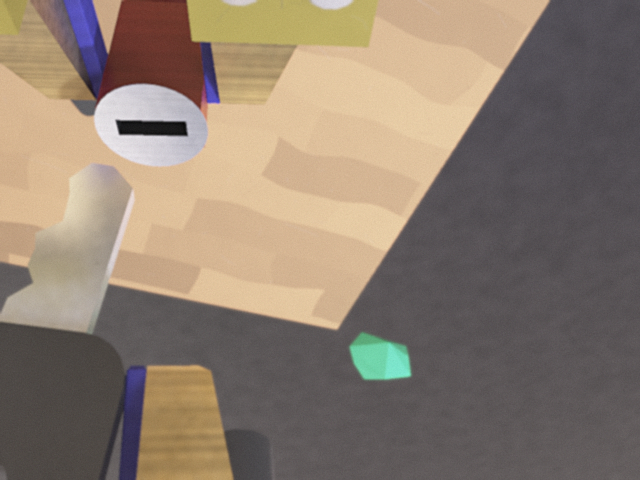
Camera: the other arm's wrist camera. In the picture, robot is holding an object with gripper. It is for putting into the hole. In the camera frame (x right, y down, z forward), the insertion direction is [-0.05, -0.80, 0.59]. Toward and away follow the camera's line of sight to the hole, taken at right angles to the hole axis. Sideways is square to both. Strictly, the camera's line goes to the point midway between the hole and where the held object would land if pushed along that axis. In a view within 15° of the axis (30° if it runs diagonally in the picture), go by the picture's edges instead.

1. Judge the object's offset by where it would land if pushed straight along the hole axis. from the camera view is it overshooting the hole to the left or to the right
to the left
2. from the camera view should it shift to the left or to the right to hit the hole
to the right
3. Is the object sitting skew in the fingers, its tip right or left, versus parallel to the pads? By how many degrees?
right, 8°
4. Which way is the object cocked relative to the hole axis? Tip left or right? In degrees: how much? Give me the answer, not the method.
right, 6°
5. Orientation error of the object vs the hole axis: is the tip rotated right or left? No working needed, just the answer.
right
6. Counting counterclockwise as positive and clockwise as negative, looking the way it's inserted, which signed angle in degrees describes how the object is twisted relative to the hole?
-5°
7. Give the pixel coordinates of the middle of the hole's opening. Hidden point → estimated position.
(152, 128)
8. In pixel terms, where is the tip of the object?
(103, 170)
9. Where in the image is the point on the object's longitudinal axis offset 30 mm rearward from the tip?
(18, 400)
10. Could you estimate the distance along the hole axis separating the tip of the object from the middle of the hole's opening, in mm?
8.3 mm
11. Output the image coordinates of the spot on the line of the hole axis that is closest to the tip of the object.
(145, 173)
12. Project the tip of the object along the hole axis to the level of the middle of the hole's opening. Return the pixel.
(113, 124)
